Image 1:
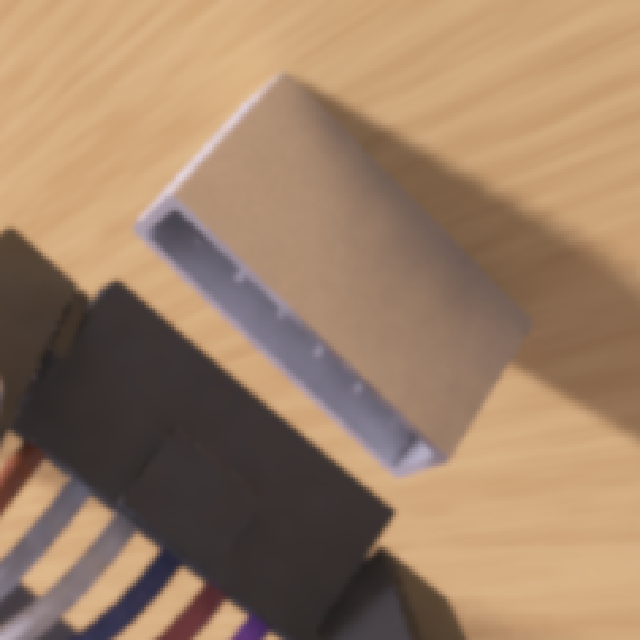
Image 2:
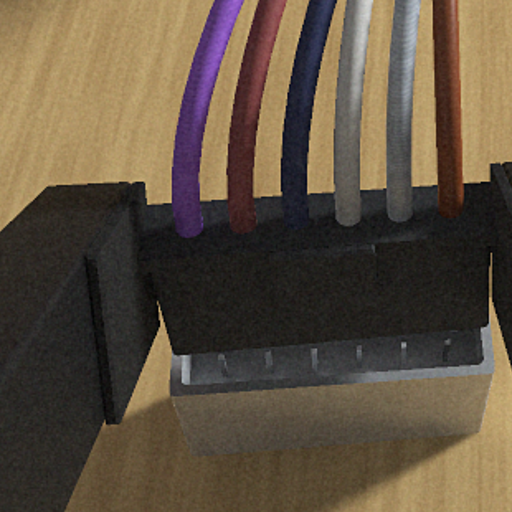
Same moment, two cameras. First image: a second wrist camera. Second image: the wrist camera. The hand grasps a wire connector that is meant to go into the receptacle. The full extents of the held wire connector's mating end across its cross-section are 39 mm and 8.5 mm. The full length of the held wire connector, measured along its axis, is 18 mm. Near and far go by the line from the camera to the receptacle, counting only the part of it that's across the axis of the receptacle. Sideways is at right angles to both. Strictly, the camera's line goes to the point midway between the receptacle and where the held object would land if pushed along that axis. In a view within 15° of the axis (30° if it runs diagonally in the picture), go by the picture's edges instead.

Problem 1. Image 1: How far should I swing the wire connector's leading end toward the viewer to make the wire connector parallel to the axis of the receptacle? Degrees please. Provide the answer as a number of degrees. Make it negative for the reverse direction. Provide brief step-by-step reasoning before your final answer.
If it were straight, the wire connector would be seen about 64° from end-on
It's seen about 77° from end-on
Its rear end leans 77 - 64 = 13° away from the viewer, so its leading end points toward the viewer
=> -13
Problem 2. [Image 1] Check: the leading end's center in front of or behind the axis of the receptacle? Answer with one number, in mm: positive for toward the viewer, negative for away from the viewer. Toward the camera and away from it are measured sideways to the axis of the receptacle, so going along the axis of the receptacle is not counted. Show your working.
Image 1: leading end at (249, 401), receptacle at (290, 345)
Image 2: leading end at (334, 316), receptacle at (336, 344)
Let g be the gap along the axis, d the offset away from image 1's camera, and s the offset to the right in image 1
s ≈ 0.1 mm
In image 1 it looks 7.2 mm out along the axis: 0.87 g + 0.49 d = 7.2
In image 2 it looks 3.6 mm out along the axis: 0.43 g + 0.88 d - 0.18 s = 3.6
Solving: g = 8.2 mm, d = 0.1 mm
=> -0.1
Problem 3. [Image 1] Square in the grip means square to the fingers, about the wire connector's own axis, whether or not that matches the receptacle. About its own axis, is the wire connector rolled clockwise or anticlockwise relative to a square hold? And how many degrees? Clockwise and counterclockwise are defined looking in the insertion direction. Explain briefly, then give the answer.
Across its leading end, its midline runs from (108, 281) to (384, 511)
Square in the fingers, that would run from (108, 281) to (384, 511)
So it's rolled about 0°
=> 0°
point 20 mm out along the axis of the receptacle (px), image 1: (188, 483)
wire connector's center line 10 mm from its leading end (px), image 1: (194, 476)
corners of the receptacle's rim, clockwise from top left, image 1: (144, 233), (175, 206), (436, 455), (394, 469)
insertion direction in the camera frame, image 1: [0.45, -0.70, 0.55]
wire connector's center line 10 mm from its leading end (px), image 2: (328, 264)
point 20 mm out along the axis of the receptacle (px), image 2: (333, 271)
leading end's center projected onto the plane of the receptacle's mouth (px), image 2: (335, 344)
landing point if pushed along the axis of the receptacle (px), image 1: (290, 345)
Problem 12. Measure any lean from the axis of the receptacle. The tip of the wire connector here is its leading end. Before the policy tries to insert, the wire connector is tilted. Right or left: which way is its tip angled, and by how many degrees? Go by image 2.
Right, 3 degrees
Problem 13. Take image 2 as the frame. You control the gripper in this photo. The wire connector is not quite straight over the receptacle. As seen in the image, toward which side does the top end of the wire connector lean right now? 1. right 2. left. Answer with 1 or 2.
2
